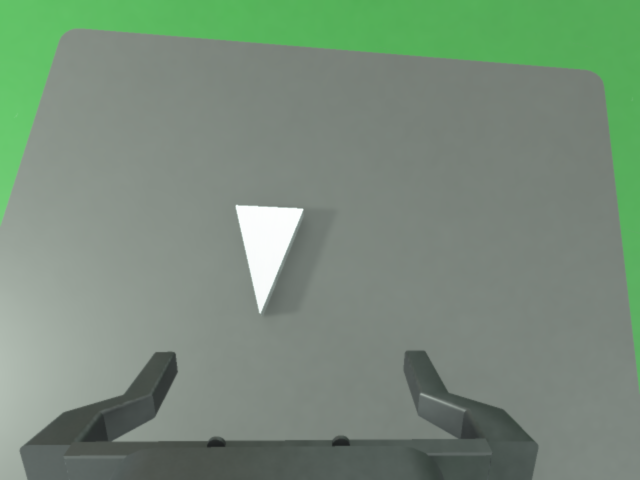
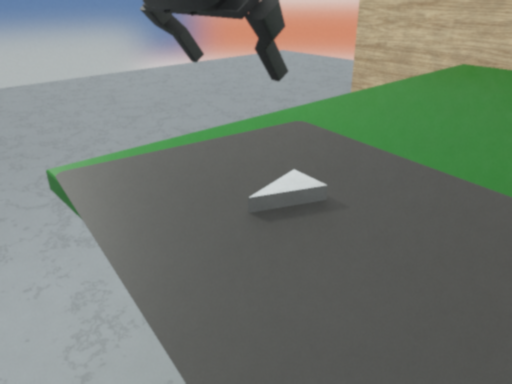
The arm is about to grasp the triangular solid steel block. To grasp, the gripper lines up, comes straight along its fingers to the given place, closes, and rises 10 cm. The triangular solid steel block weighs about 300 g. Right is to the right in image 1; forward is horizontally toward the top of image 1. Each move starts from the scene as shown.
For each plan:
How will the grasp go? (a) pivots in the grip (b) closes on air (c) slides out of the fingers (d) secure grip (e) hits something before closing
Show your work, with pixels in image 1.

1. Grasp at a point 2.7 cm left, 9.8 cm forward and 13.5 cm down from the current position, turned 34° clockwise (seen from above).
Open fingertips: (220, 200) and (317, 265)
Their height above the table: 1.8 cm
Way in: clear.
The fingers overlap it by 0.3 cm from their tips.
They meet a corner or a slope.
That's too steep for friction to hold.
Answer: c

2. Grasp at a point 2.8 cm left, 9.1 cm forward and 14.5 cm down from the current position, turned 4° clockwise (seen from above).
Open fingertips: (209, 240) and (326, 248)
Their height above the table: 0.9 cm
Way in: clear.
The fingers overlap it by 1.4 cm from their tips.
Width at the pads: 3.7 cm
Once gripped, the pads press on it about 20° from head-on.
Weight: about 300 g
Center of mass: (267, 244)
The pads can hold that.
Answer: d

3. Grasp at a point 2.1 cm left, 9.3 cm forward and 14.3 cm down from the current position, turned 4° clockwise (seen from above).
Open fingertips: (218, 237) and (335, 244)
Their height above the table: 1.1 cm
Way in: clear.
The fingers overlap it by 1.2 cm from their tips.
Width at the pads: 3.9 cm
Once gripped, the pads press on it about 20° from head-on.
Weight: about 300 g
Center of mass: (267, 244)
The pads can hold that.
Answer: d
